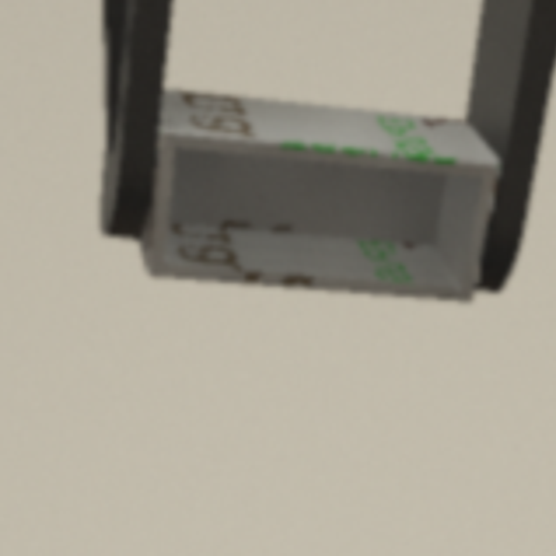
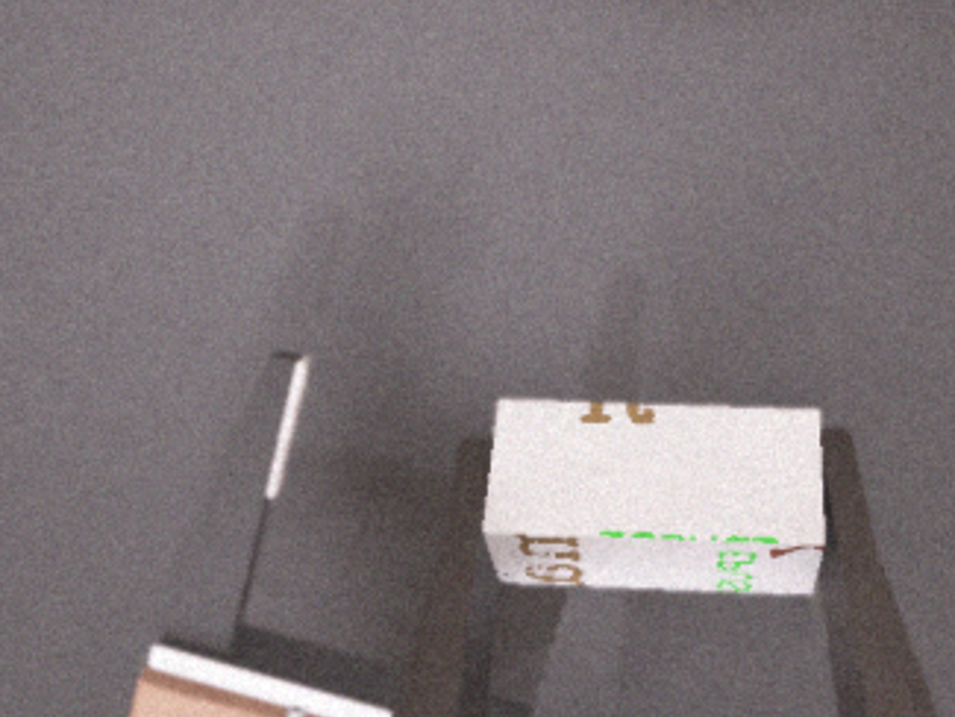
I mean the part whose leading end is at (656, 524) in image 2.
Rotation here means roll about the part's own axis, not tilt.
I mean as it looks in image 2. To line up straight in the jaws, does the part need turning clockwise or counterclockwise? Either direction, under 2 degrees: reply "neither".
Counterclockwise
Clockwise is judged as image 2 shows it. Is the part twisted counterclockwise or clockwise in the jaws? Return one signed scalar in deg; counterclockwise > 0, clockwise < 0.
-3.6
